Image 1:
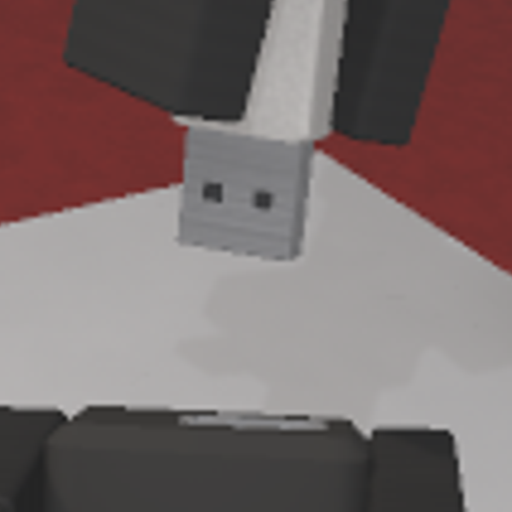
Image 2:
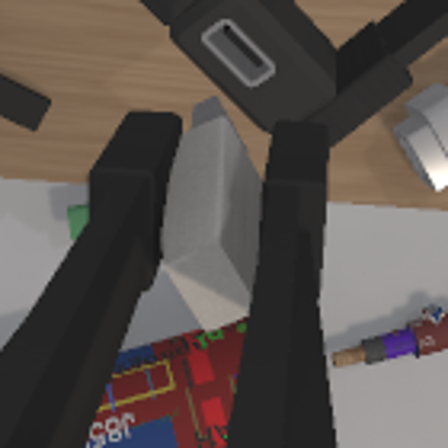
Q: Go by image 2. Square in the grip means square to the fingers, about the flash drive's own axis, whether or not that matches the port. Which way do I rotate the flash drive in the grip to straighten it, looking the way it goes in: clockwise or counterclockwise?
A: clockwise
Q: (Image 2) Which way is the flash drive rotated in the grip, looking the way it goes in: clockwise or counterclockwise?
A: counterclockwise
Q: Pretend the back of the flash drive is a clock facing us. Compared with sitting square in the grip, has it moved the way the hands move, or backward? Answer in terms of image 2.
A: It has moved backward, 28.7°.
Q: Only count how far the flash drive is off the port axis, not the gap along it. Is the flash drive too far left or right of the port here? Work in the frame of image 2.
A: left
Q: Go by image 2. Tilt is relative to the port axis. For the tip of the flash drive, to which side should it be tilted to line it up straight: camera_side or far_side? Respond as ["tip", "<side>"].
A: ["tip", "camera_side"]
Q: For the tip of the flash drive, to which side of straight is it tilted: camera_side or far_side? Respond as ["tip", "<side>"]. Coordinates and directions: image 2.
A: ["tip", "far_side"]
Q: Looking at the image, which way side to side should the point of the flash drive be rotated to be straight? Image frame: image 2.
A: Right
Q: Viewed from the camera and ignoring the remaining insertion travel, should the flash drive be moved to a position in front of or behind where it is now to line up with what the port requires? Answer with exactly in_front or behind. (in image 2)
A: in_front
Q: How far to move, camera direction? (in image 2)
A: 5.2 mm toward the camera.
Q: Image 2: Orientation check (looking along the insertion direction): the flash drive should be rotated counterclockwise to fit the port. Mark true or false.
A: True
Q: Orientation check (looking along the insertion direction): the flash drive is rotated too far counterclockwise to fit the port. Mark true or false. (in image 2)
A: False
